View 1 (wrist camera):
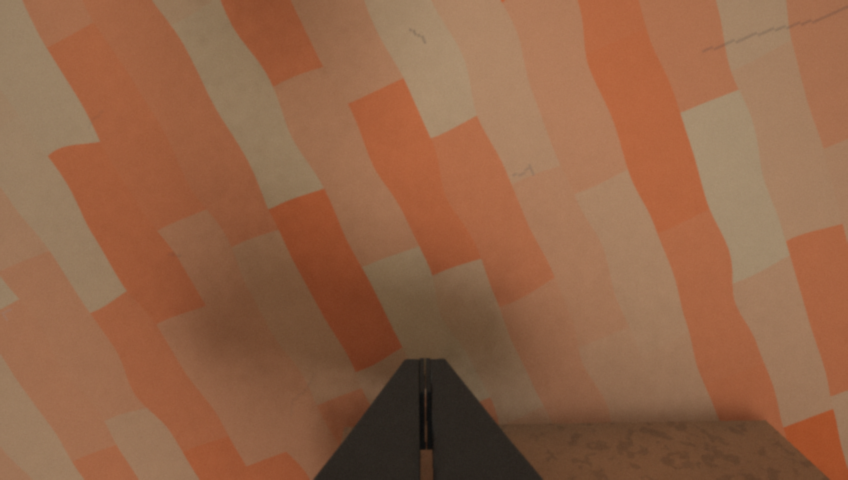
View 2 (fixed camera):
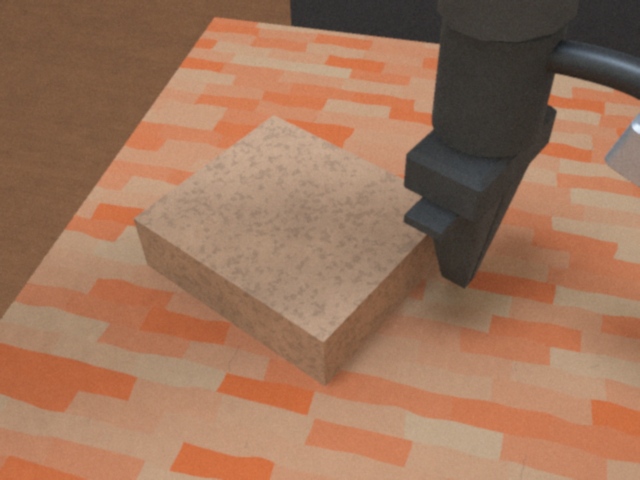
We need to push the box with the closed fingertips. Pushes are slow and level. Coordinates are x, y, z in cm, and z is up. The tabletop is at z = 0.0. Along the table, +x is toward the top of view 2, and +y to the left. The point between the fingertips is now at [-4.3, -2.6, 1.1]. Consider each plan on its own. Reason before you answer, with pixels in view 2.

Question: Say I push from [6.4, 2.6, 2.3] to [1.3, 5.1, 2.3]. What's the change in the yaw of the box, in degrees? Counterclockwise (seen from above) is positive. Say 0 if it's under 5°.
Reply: Center of mass: [296, 235]
Path: [359, 145] to [322, 198]
Looking along the push, its line passes 0.1 cm left of the center of mass.
That leaves almost no lever to turn it.
Answer: 0

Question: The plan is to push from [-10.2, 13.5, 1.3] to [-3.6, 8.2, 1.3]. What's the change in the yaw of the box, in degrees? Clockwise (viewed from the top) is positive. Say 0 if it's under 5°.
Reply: Center of mass: [296, 235]
Path: [163, 365] to [270, 269]
Looking along the push, its line passes 0.1 cm right of the center of mass.
That leaves almost no lever to turn it.
Answer: 0

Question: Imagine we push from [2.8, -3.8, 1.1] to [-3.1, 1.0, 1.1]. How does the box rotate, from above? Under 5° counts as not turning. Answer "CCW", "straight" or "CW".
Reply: Center of mass: [296, 235]
Path: [461, 193] to [393, 262]
Looking along the push, its line passes 5.4 cm left of the center of mass.
Pushing on the left turns it clockwise.
Answer: CW

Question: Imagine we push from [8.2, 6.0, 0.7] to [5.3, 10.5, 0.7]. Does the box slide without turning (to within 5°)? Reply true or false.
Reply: Center of mass: [296, 235]
Path: [310, 146] to [243, 175]
Looking along the push, its line passes 7.9 cm right of the center of mass.
Pushing on the right turns it counterclockwise.
Answer: false

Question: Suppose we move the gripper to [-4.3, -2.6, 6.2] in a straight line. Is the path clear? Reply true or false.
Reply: Path of the gripper's tip: [457, 278] to [468, 214]
Height above the table: 1.1 cm to 6.2 cm
Nothing is in the way.
Answer: true

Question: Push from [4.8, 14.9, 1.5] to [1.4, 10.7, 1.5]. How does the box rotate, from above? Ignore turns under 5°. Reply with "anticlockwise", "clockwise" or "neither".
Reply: Center of mass: [296, 235]
Path: [176, 172] to [234, 207]
Looking along the push, its line passes 0.1 cm right of the center of mass.
That leaves almost no lever to turn it.
Answer: neither

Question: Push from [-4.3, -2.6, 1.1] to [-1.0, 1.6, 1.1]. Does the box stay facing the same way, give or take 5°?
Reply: Center of mass: [296, 235]
Path: [457, 278] to [381, 237]
Looking along the push, its line passes 3.7 cm right of the center of mass.
Pushing on the right turns it counterclockwise.
Answer: No.

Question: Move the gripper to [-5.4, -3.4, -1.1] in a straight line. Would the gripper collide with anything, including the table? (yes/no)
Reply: Path of the gripper's tip: [457, 278] to [469, 315]
Height above the table: 1.1 cm to -1.1 cm
After 1.3 cm, a finger hits the table at [451, 292].
Answer: yes
